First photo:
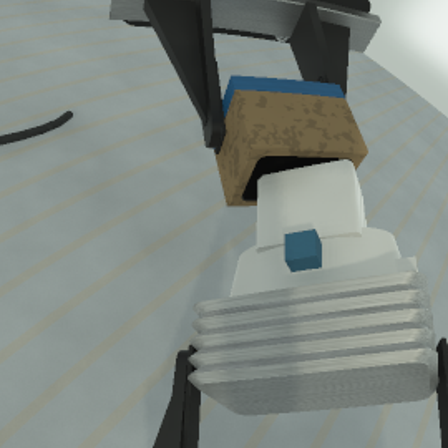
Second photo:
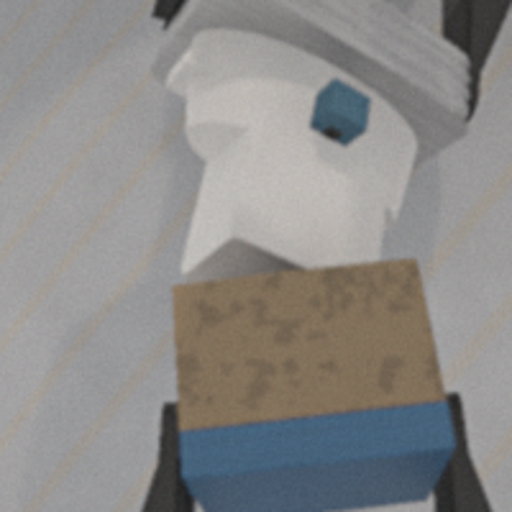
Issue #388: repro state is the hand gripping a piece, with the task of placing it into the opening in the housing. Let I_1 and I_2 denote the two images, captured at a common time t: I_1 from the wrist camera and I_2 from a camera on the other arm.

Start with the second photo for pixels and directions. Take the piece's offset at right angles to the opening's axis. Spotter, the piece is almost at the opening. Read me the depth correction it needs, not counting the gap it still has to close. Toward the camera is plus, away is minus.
-1.9 mm

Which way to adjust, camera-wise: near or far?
Far.

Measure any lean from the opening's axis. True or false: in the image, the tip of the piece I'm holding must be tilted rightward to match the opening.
True

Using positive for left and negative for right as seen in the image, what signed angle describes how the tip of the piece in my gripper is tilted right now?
15°

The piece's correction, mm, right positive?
2.7 mm
